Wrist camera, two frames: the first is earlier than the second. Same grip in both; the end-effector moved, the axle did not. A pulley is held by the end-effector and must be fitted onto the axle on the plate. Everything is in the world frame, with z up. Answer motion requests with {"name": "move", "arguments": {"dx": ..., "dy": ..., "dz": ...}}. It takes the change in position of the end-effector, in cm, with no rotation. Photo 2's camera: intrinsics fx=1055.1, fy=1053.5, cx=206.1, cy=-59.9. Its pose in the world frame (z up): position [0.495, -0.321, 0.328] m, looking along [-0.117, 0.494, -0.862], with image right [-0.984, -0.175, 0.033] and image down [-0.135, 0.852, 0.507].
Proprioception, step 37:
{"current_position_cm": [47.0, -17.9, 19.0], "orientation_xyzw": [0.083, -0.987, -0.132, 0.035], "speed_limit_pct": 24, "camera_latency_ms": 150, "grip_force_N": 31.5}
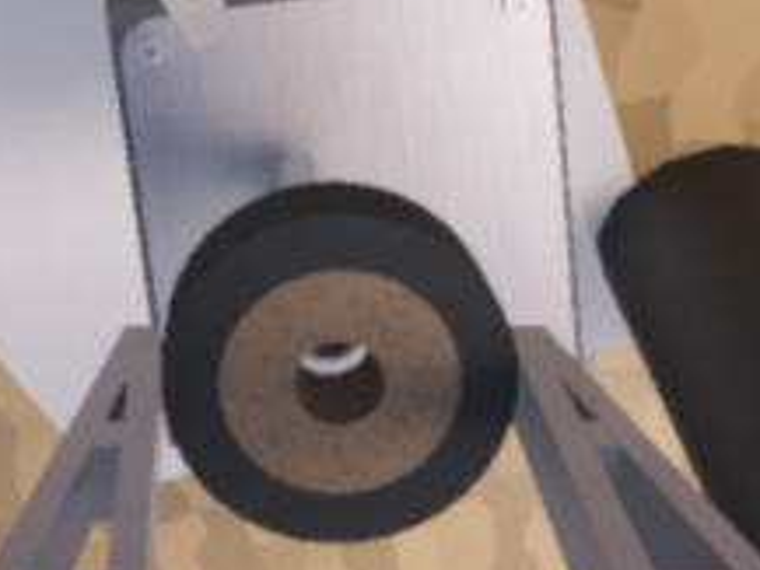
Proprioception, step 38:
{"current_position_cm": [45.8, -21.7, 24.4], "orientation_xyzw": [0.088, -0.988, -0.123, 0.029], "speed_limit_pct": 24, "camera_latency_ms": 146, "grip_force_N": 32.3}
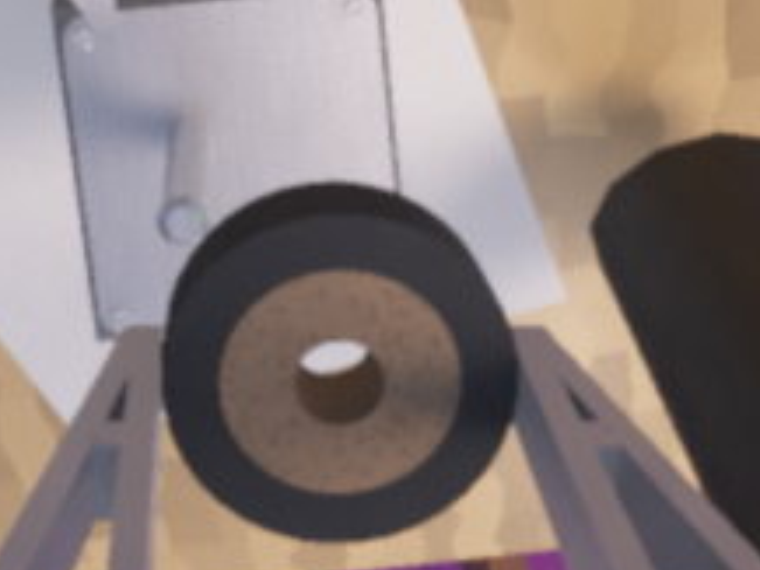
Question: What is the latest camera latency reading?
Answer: 146 ms
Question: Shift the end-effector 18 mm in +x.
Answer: {"name": "move", "arguments": {"dx": 1.8, "dy": 0.0, "dz": 0.0}}
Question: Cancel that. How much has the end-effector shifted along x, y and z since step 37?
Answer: [-1.2, -3.8, 5.4]
